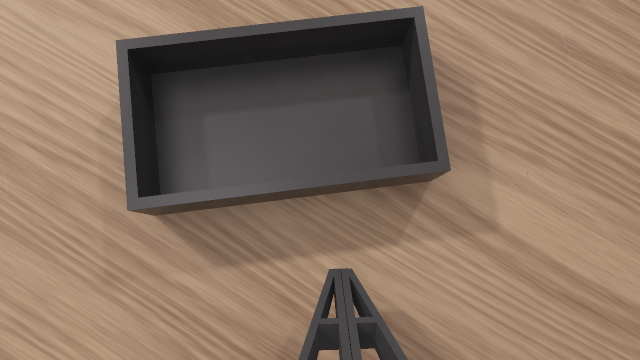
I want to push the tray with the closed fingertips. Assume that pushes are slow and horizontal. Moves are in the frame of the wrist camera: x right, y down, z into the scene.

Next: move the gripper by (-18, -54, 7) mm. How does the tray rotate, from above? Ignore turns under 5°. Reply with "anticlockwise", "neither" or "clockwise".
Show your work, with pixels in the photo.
The push goes from (340, 277) to (290, 127).
In the photo, it goes mostly up.
The center of mass is at (283, 118). Projected to the push's height, it's at (282, 109).
The push's line passes through the center of mass.
Pushing up, through the center of mass, slides it with almost no turn.
Answer: neither
